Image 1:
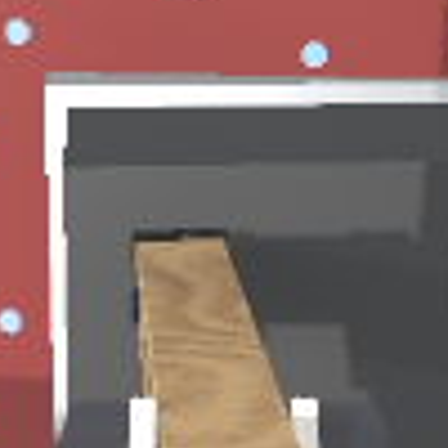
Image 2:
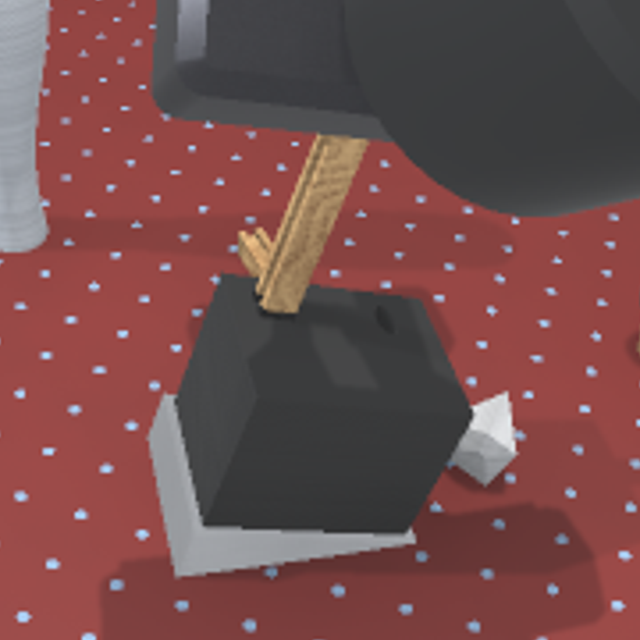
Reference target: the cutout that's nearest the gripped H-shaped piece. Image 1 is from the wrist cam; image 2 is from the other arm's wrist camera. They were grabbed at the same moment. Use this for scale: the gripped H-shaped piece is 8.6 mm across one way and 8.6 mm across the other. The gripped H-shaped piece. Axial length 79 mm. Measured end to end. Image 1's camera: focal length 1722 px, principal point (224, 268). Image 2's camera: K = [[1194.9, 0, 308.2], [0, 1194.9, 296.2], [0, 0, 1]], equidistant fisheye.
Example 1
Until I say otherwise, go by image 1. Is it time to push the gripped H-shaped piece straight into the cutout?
Yes. It's lined up and straight, so slide it straight in.
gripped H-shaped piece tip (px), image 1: (180, 282)
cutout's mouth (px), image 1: (180, 276)
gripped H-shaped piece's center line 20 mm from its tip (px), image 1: (192, 332)
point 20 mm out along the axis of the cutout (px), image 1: (192, 326)
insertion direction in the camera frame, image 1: [-0.08, -0.22, 0.97]
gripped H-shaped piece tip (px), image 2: (275, 301)
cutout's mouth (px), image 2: (273, 306)
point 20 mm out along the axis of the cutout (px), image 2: (299, 243)
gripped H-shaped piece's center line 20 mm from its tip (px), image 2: (301, 237)
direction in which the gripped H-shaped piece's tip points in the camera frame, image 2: [-0.33, 0.77, 0.55]
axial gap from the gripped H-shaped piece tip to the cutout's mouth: 1.8 mm
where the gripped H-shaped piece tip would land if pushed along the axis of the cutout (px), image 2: (273, 306)
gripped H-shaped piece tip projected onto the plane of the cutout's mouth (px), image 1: (179, 277)
